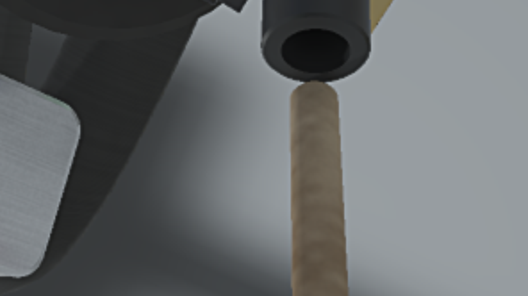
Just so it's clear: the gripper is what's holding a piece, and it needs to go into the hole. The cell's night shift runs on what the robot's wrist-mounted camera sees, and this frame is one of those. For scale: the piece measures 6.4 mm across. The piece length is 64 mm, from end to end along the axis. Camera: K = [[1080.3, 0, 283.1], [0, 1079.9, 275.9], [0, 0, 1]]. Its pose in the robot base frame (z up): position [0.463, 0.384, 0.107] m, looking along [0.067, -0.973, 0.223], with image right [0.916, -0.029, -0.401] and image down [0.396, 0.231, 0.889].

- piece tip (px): (313, 99)
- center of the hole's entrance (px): (315, 51)
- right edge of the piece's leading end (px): (338, 99)
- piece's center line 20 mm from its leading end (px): (317, 214)
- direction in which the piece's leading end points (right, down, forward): [-0.01, -0.79, 0.61]
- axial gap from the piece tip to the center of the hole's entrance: 0.7 mm
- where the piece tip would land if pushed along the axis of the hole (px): (314, 95)
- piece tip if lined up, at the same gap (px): (315, 56)
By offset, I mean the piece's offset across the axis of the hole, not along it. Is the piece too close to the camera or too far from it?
Too far
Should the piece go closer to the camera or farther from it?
Closer
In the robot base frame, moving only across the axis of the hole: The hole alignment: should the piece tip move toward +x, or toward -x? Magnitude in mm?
2.2 mm -x
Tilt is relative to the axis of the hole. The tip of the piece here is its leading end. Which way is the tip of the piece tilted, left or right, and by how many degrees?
Left, 2 degrees
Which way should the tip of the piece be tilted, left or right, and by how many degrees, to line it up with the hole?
Right, 2 degrees
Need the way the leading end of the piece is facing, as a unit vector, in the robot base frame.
[-0.28, -0.77, -0.57]
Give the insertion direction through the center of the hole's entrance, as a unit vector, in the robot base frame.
[-0.30, -0.65, -0.70]
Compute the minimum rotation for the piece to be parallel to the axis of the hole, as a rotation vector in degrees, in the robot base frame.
[10, -1, -3]
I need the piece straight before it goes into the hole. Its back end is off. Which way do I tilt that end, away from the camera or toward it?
Away from the camera.
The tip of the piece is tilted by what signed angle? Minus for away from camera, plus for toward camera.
-10°
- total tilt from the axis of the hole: 11 deg
